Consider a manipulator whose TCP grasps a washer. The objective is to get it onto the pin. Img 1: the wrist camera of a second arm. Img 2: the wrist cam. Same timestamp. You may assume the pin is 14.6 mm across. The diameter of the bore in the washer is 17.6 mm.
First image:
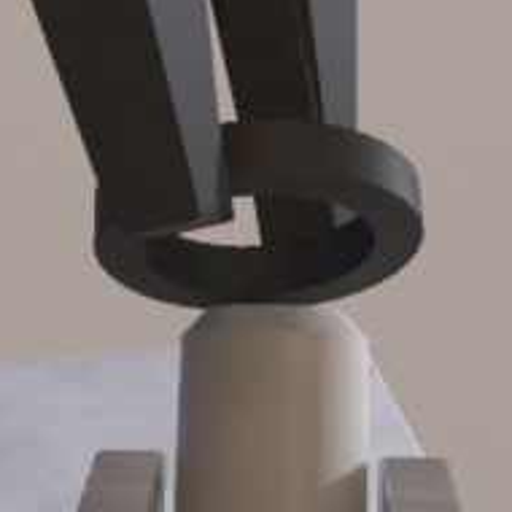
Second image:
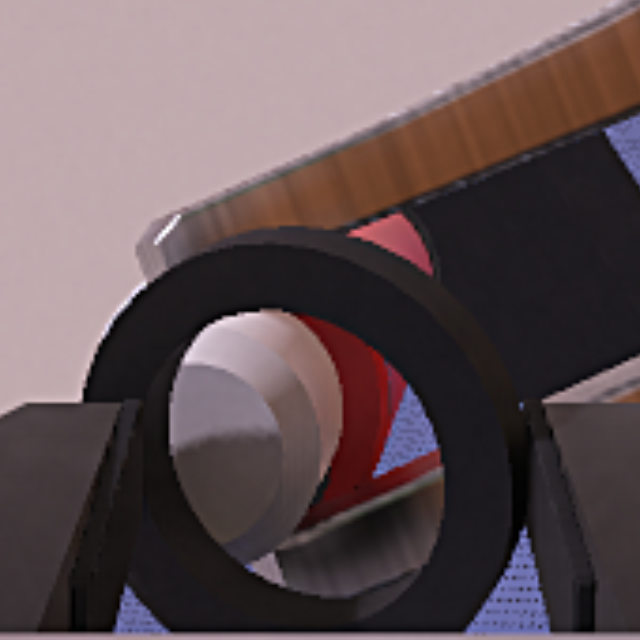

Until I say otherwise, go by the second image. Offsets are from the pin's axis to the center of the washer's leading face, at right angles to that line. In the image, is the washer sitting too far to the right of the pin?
Yes

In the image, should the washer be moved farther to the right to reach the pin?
No

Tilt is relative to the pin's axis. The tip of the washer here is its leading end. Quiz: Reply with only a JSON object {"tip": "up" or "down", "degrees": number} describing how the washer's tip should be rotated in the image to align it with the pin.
{"tip": "down", "degrees": 10.0}

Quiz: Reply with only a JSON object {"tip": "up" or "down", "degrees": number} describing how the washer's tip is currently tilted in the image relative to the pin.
{"tip": "up", "degrees": 10.0}

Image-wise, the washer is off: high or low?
High

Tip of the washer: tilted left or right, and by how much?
Right by 14.7°

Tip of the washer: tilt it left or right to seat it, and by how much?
Left by 14.7°
